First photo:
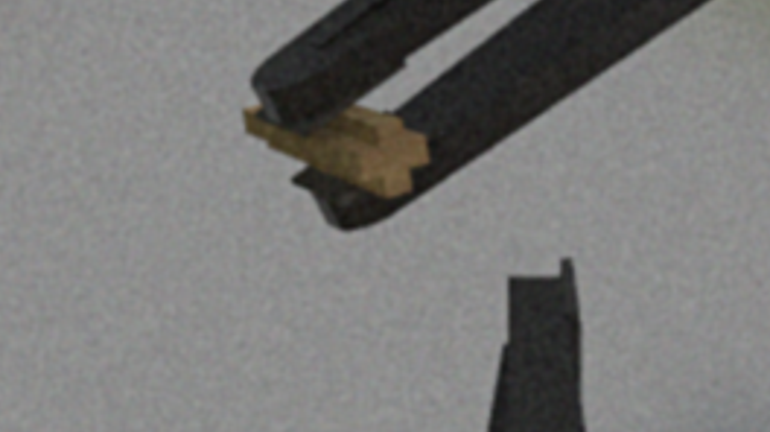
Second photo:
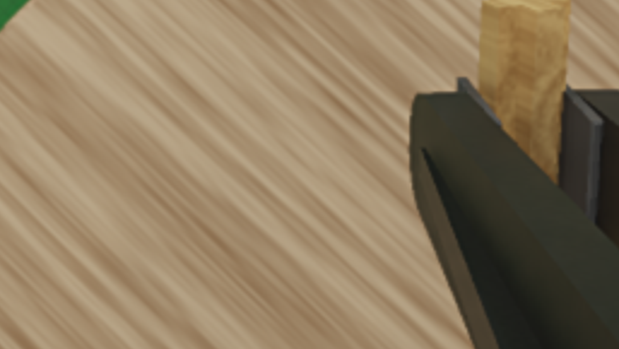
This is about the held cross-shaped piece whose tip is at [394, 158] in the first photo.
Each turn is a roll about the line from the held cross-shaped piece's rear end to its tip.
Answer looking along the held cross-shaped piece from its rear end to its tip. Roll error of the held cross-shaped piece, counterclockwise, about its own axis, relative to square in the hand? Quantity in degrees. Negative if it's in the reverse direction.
20

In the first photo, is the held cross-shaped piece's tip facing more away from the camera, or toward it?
Toward

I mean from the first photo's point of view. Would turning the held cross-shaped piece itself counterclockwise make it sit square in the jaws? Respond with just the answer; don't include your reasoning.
Yes

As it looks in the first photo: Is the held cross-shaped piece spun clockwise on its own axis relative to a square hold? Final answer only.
Yes

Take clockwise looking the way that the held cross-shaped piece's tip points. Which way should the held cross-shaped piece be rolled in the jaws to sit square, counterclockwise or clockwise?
Clockwise
